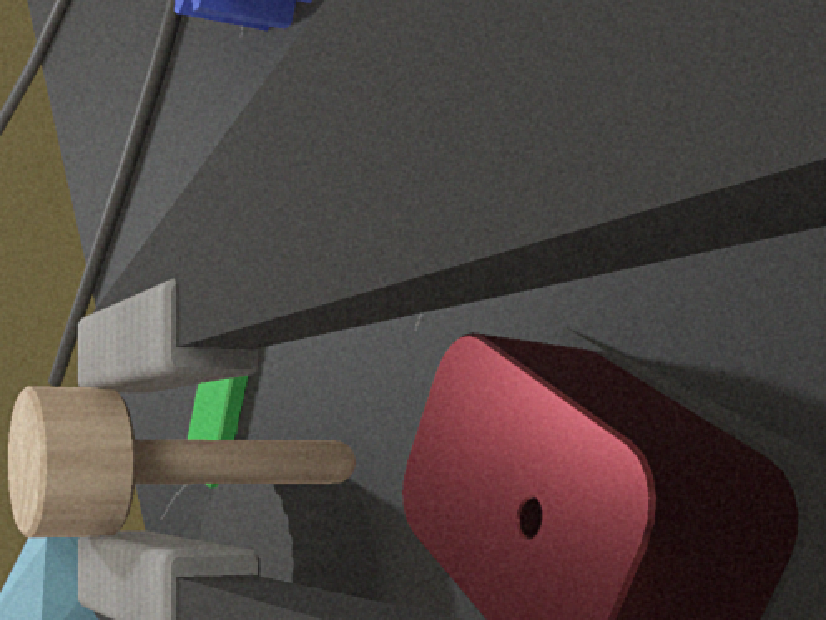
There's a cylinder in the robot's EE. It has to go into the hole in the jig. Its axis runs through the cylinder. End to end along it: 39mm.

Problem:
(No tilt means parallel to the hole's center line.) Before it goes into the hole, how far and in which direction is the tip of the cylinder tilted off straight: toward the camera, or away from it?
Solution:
5° away from the camera
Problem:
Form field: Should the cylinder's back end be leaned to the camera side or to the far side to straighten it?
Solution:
The back end should be leaned 5° to the far side.
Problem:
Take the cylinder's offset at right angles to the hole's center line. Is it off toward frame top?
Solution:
Yes
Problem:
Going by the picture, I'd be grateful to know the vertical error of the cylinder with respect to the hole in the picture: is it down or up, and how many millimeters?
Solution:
Up, 4.3 mm
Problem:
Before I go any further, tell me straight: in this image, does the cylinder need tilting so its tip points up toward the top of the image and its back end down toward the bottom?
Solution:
No
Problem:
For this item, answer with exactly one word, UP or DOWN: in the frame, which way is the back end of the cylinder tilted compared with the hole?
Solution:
DOWN
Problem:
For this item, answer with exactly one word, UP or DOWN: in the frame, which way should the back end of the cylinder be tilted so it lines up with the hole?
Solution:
UP
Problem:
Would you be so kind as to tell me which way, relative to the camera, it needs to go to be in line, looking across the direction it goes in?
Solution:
Away from the camera
